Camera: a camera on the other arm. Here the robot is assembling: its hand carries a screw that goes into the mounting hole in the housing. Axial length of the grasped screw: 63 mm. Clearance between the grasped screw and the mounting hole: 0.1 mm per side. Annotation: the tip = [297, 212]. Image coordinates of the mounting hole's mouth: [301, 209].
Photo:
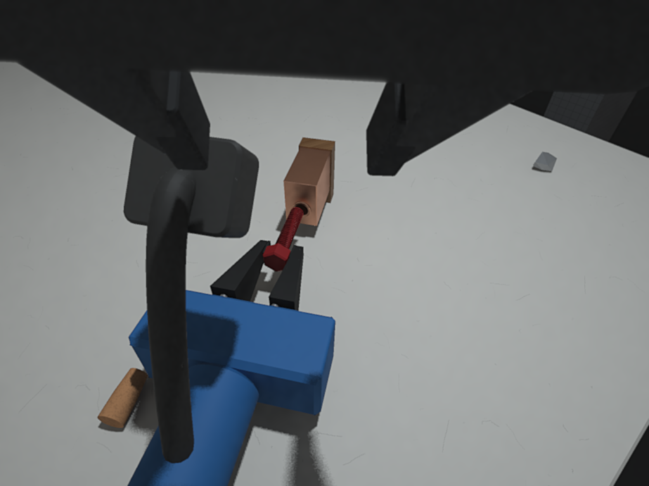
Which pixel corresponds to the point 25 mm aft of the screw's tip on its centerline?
[288, 231]
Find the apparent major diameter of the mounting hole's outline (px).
14
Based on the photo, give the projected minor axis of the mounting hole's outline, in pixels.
10
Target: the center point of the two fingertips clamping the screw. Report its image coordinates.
[282, 246]
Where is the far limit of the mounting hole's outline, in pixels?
[299, 214]
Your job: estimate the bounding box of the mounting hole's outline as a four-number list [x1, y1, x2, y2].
[294, 204, 308, 215]
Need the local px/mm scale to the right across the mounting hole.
1.2
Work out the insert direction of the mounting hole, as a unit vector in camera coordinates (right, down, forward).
[0.21, -0.68, 0.70]
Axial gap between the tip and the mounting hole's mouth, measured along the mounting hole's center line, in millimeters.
4.3 mm
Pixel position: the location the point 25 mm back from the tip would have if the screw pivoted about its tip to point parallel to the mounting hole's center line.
[289, 231]
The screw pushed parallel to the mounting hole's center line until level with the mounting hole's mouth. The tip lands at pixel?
[298, 209]
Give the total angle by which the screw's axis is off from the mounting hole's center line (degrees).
1.4
